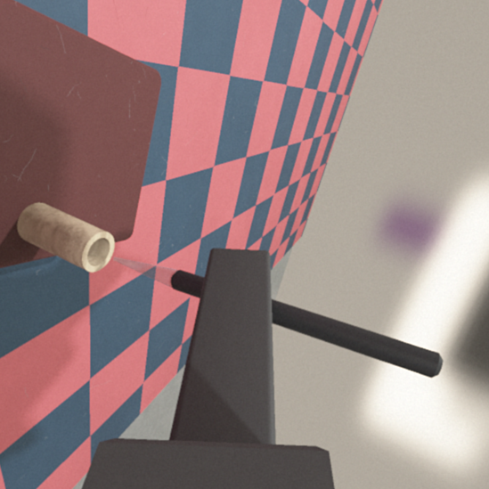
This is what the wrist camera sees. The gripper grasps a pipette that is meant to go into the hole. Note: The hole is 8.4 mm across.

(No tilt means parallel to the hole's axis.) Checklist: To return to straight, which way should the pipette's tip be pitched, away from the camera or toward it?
The tip should be pitched 6° toward the camera.
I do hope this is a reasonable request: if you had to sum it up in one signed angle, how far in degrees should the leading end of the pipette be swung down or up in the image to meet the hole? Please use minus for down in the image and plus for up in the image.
+6°
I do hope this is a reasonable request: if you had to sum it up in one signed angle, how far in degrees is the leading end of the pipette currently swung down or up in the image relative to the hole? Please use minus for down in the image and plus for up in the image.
-6°
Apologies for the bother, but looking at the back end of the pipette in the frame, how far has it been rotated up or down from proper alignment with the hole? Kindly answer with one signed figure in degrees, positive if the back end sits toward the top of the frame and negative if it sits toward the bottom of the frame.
+6°
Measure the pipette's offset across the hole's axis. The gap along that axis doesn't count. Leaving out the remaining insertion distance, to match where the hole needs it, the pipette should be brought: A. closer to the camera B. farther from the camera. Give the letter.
A
